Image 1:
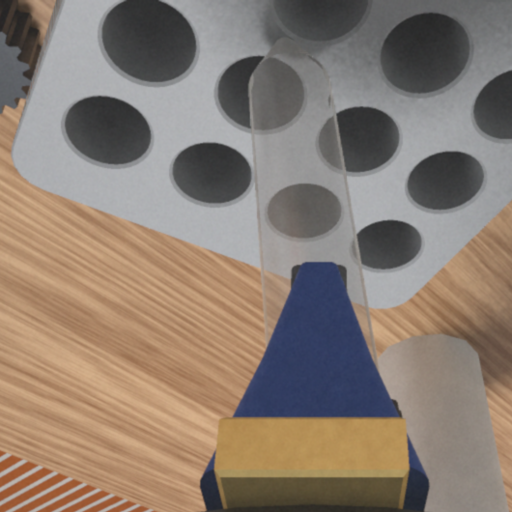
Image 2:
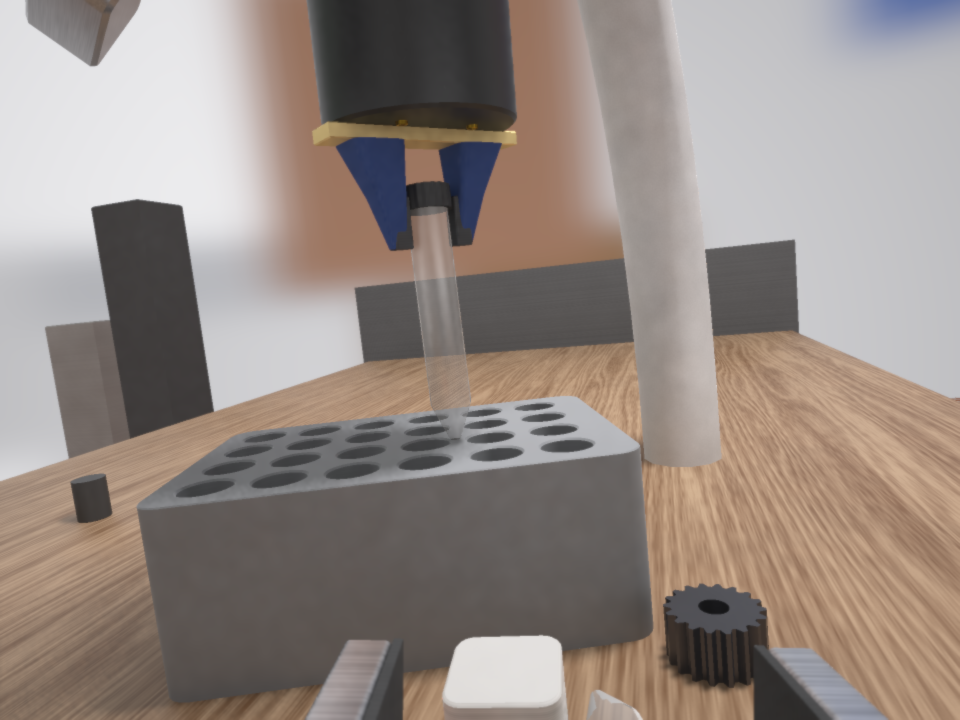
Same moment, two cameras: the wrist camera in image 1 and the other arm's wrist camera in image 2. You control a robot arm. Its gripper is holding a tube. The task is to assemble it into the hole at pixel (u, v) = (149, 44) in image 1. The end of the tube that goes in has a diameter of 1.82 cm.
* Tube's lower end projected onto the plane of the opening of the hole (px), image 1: (284, 42)
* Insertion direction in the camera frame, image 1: [-0.05, -0.80, 0.60]
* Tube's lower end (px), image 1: (284, 46)
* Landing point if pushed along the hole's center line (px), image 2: (455, 441)
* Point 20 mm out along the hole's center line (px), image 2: (491, 404)
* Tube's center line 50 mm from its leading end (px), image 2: (441, 328)
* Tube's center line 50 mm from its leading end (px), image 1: (302, 194)
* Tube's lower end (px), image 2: (455, 438)

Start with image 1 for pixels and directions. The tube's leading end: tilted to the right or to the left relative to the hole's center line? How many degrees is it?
Left, 3 degrees

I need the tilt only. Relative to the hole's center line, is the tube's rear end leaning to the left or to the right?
Right
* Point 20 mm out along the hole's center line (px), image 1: (140, 96)
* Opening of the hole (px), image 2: (496, 453)
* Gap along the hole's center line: 1 mm
